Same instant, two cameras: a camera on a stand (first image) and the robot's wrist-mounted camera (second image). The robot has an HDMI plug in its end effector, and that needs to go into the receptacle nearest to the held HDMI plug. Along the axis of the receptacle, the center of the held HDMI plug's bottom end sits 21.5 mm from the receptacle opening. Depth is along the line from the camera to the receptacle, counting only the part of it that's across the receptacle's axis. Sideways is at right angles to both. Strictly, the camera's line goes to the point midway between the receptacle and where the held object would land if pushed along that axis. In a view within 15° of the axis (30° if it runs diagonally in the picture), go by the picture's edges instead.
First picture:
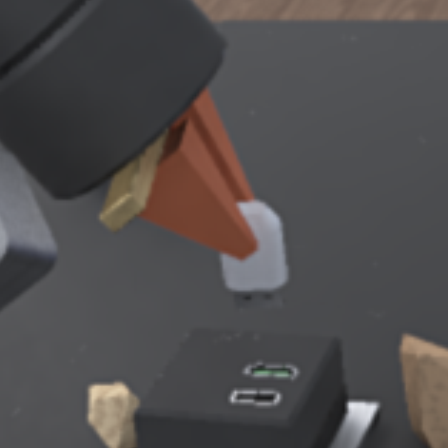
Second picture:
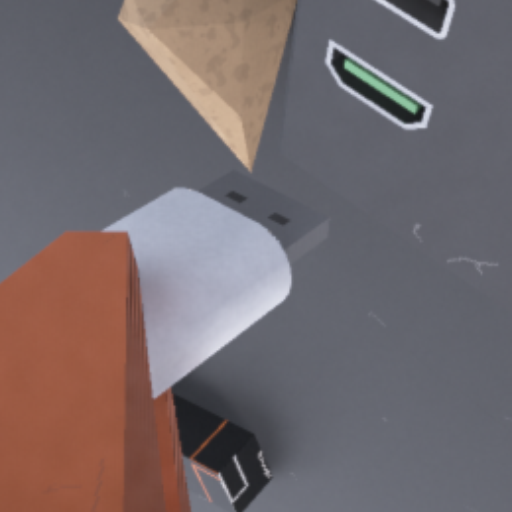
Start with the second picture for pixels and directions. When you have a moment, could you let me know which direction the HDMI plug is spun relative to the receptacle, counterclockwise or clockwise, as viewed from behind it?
Counterclockwise

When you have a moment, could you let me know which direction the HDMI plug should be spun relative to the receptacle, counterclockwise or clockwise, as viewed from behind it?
Clockwise

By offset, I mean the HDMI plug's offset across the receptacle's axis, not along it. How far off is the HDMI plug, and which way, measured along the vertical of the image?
3 mm toward the bottom

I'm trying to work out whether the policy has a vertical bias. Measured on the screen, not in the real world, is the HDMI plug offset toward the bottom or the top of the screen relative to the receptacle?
Bottom

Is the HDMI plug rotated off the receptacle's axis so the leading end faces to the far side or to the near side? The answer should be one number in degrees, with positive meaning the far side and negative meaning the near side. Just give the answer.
10

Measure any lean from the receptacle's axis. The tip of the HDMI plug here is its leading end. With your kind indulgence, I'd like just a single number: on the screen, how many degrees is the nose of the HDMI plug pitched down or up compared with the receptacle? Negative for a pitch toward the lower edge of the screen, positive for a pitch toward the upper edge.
-7°

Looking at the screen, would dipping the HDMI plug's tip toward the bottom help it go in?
No
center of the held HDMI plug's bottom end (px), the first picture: (259, 303)
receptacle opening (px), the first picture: (271, 370)
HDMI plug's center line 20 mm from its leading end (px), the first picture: (252, 250)
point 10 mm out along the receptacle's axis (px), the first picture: (268, 341)
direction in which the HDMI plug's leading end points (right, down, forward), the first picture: [0.15, 0.79, 0.60]
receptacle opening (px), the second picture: (376, 89)
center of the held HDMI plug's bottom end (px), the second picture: (280, 208)
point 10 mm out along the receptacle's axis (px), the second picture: (328, 133)
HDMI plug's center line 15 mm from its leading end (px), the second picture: (190, 268)
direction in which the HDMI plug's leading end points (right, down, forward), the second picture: [0.57, -0.45, 0.68]
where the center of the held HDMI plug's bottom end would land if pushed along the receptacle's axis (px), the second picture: (388, 109)
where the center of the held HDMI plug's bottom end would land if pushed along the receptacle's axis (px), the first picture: (266, 367)

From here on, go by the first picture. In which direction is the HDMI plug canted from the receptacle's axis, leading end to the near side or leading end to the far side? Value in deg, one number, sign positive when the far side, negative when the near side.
12

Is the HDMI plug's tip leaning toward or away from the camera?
It's leaning away from the camera.
